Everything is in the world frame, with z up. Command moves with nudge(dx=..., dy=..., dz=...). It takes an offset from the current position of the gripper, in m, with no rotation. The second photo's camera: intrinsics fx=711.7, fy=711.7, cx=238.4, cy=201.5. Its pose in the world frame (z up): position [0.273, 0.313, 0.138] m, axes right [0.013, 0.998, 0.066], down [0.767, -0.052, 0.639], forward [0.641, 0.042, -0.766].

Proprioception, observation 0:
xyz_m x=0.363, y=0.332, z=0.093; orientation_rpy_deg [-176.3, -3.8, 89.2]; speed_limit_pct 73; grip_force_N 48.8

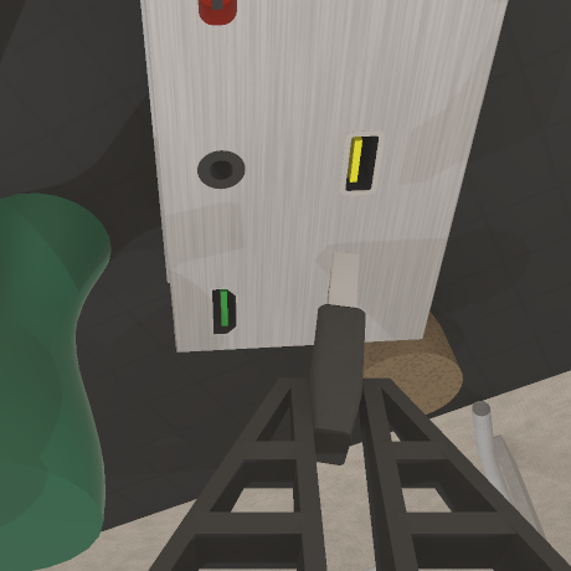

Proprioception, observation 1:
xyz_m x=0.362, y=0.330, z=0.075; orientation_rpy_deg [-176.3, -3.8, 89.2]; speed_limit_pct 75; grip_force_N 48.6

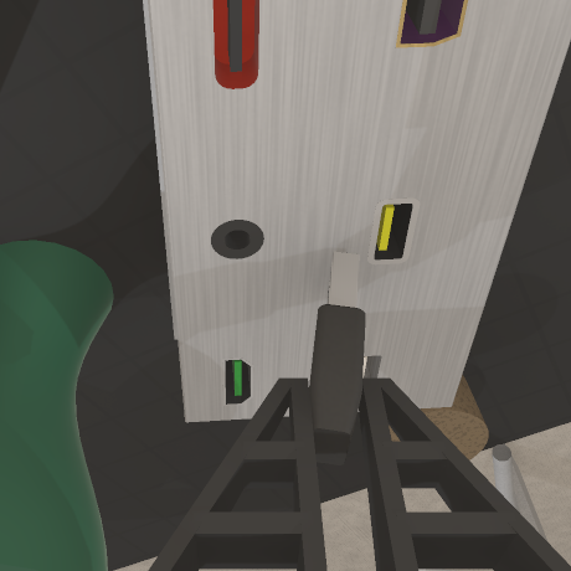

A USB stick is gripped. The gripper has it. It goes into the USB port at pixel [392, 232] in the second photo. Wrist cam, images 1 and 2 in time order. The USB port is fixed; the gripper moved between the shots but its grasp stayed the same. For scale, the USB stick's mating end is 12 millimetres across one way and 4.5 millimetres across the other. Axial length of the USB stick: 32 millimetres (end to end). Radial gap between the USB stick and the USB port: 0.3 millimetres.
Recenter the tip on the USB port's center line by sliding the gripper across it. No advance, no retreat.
nudge(dx=-0.008, dy=0.008, dz=0.000)
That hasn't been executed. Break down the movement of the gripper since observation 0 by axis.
x=-0.001, y=-0.002, z=-0.018
